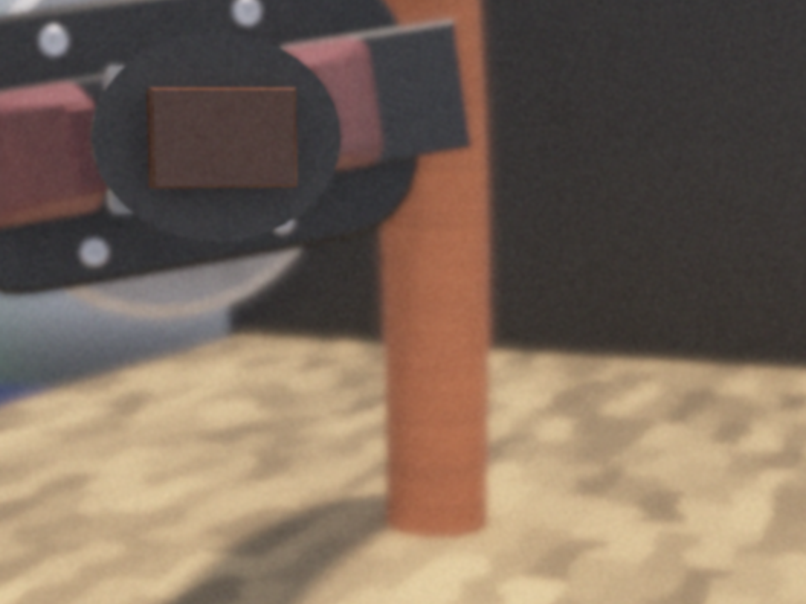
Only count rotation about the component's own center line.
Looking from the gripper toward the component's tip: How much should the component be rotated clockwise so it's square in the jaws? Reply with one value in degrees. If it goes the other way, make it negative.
9

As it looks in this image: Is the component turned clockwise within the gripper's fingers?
yes
